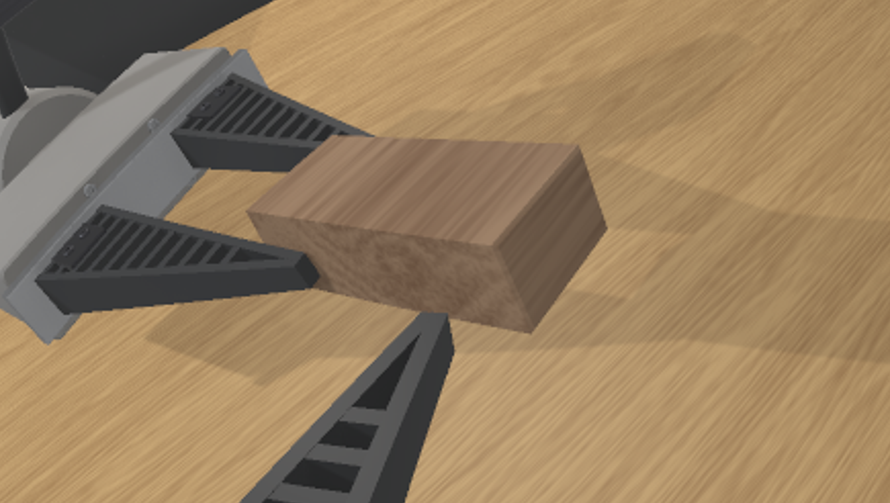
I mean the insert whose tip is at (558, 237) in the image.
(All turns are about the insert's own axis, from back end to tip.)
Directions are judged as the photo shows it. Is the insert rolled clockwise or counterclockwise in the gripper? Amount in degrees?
7 degrees clockwise
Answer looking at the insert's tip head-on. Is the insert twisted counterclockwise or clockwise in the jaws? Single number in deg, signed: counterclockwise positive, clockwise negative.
-7
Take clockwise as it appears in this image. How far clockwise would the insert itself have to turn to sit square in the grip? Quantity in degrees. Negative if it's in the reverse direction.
-7
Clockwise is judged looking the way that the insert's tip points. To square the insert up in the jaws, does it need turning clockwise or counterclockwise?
Clockwise
